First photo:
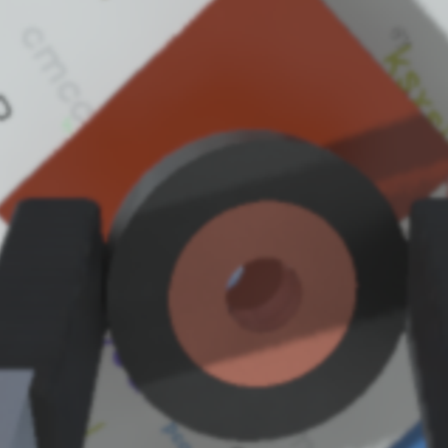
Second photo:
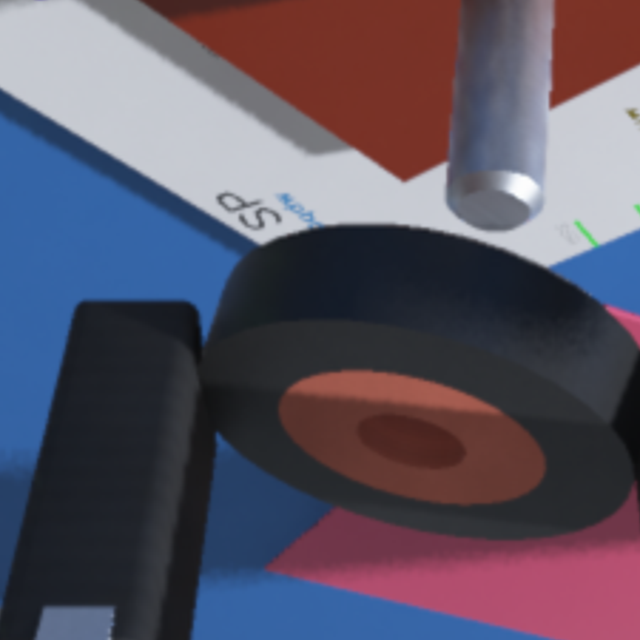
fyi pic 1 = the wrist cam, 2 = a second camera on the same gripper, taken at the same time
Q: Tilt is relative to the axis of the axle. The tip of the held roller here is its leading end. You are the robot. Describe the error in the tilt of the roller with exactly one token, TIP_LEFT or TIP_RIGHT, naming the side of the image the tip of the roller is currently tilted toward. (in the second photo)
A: TIP_RIGHT
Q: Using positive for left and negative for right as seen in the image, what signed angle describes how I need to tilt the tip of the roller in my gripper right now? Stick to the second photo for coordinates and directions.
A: 9°
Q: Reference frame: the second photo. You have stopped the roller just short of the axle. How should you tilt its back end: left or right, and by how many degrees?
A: Right, 9°
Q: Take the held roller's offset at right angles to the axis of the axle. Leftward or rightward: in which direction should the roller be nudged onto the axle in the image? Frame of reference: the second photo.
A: Rightward
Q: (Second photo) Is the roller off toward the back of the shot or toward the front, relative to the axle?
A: Toward the back
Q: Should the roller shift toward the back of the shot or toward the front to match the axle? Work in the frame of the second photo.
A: Toward the front
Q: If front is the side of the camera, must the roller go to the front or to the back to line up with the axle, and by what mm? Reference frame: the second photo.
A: To the front, 2.4 mm.
